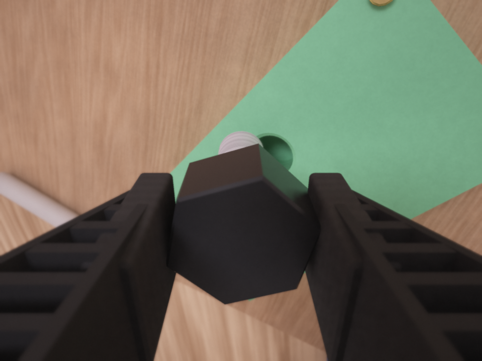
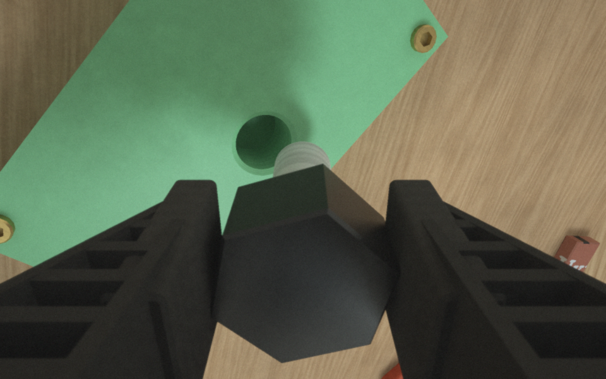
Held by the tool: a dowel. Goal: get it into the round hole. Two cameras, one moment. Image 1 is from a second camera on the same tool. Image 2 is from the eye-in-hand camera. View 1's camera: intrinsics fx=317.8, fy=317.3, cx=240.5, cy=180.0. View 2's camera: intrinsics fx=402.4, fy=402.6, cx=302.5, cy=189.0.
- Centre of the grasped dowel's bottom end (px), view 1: (241, 152)
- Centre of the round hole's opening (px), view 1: (270, 158)
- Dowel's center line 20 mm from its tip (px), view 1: (241, 184)
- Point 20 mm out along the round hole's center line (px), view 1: (250, 185)
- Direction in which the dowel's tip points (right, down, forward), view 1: [0.00, -0.45, 0.89]
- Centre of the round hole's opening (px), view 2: (265, 144)
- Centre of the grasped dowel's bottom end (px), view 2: (302, 168)
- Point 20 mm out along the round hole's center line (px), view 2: (290, 178)
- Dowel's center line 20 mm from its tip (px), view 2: (302, 210)
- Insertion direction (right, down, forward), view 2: [-0.33, -0.43, 0.84]
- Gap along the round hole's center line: 8 mm
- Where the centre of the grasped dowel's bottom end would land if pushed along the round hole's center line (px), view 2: (292, 155)
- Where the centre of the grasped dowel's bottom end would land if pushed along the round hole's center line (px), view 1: (249, 144)

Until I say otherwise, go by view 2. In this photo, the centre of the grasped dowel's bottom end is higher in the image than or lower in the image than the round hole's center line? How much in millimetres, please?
Lower, 4 mm

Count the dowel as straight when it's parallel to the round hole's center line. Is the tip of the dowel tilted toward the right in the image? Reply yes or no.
yes

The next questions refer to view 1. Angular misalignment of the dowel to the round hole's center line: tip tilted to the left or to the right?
Left

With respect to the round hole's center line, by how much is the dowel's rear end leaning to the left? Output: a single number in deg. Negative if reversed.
-19

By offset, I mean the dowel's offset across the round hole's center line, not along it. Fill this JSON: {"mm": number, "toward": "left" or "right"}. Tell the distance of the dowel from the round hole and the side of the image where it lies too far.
{"mm": 7, "toward": "left"}
